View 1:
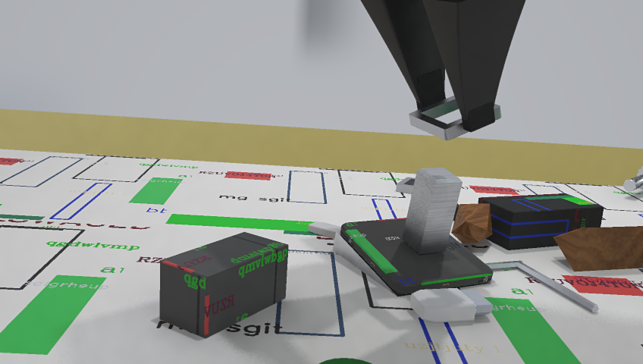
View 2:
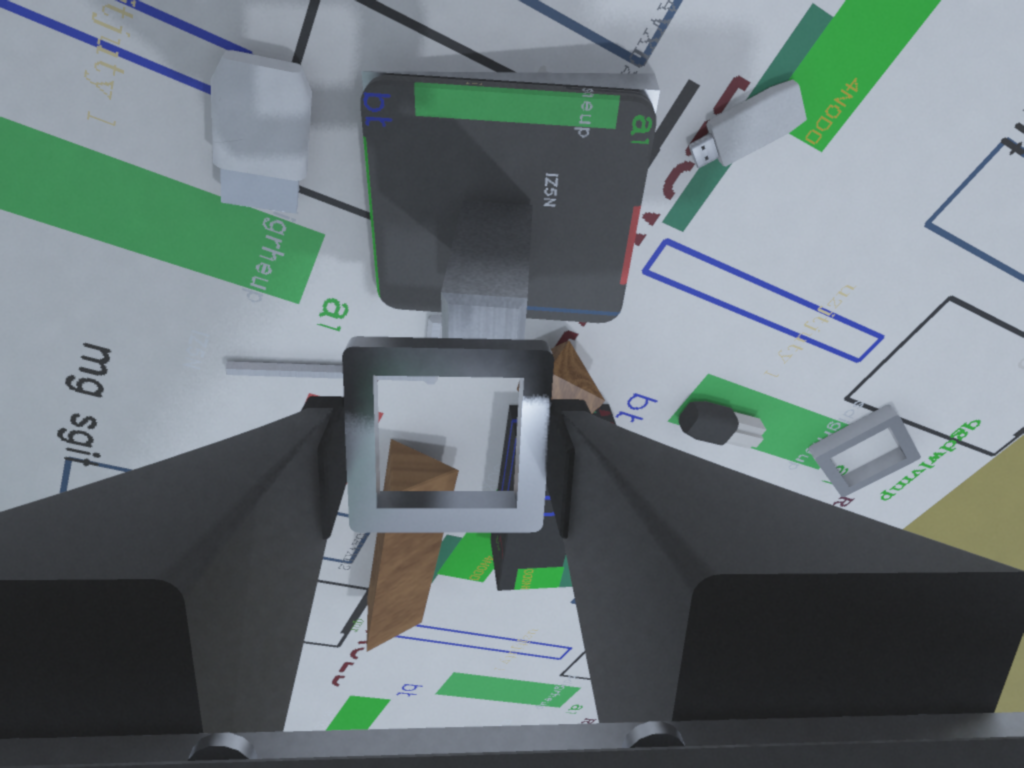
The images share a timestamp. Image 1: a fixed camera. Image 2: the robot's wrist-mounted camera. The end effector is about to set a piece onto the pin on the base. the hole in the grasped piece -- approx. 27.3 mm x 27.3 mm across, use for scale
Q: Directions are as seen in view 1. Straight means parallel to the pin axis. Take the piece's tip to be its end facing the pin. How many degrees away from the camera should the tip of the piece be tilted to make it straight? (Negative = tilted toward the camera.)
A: -9°
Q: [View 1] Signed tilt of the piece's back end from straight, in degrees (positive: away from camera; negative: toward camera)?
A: -9°
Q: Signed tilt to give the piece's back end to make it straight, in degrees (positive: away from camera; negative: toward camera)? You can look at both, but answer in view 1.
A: +9°
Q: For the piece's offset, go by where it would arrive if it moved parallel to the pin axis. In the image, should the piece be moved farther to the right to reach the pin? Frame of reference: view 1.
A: No
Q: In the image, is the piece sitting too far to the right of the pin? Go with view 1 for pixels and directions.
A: Yes
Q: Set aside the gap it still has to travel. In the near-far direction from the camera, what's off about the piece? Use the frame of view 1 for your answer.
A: It's too near the camera.
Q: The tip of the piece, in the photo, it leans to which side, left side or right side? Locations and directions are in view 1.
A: right
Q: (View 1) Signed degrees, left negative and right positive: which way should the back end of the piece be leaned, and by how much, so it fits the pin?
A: +20°
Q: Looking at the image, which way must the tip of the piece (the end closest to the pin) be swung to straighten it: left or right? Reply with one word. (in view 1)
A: left
